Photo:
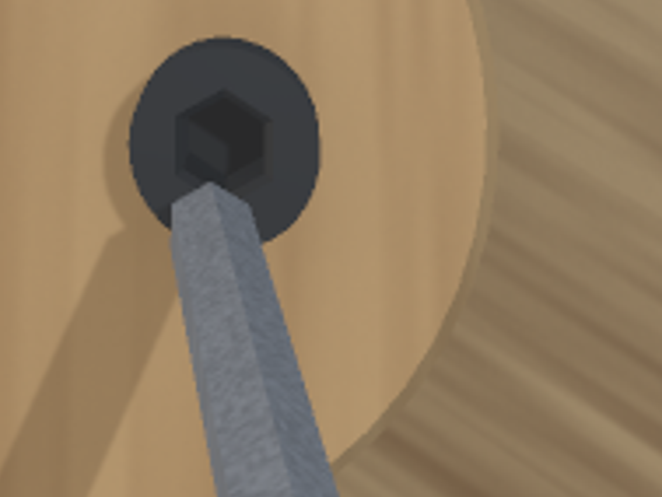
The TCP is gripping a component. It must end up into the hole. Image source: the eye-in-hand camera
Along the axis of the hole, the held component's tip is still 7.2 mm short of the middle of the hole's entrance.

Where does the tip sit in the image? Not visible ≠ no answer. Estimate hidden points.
(209, 224)
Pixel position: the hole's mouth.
(223, 147)
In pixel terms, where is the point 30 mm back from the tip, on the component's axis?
(259, 430)
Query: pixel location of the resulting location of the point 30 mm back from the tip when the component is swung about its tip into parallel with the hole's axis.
(188, 334)
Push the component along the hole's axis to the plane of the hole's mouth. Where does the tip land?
(212, 204)
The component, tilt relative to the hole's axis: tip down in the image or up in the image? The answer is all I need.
up
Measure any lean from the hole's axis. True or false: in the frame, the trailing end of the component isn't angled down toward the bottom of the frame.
False
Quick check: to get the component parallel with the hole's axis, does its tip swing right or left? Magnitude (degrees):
right, 9 degrees
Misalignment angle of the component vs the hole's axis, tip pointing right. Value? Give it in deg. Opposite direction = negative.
-9
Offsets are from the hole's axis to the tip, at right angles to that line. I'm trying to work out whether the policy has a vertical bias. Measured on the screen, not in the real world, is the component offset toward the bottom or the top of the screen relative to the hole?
Bottom
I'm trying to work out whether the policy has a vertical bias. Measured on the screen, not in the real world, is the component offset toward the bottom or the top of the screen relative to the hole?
Bottom
